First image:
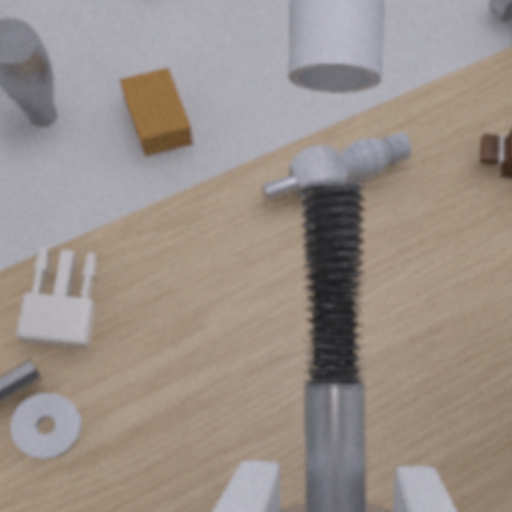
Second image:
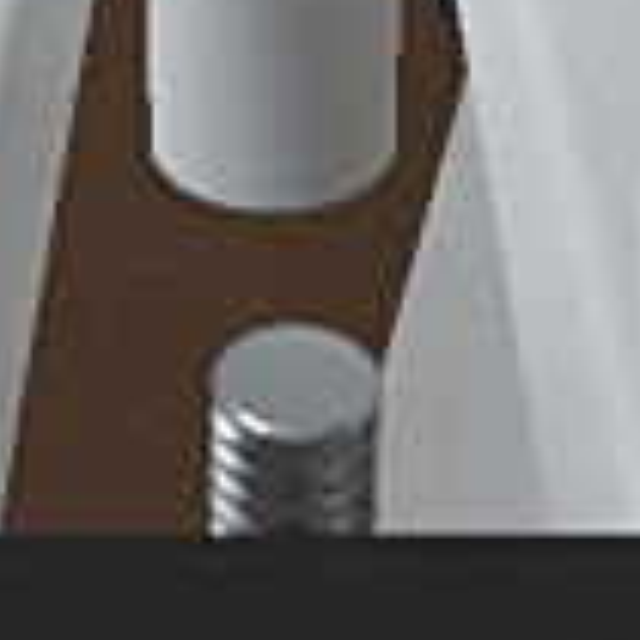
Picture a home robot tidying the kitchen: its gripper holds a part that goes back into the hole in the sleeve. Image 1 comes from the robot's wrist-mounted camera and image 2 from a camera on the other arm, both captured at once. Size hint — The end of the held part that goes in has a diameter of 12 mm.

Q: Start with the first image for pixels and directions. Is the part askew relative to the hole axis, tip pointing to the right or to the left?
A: left
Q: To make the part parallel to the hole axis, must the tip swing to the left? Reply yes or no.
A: no
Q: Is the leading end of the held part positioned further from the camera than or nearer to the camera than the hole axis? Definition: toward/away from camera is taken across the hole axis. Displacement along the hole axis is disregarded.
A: further
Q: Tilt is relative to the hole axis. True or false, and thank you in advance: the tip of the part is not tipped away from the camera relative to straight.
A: False
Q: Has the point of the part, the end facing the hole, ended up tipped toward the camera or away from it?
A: Away from it
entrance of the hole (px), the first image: [334, 78]
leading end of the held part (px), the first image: [332, 185]
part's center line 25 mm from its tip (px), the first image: [334, 323]
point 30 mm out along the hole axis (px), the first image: [330, 252]
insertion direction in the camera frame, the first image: [0.03, -0.99, -0.15]
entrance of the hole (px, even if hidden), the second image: [274, 135]
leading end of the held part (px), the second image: [297, 376]
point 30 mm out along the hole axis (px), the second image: [273, 534]
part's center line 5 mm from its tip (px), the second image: [294, 443]
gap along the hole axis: 17.8 mm
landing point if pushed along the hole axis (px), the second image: [298, 135]
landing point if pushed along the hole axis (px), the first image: [335, 81]
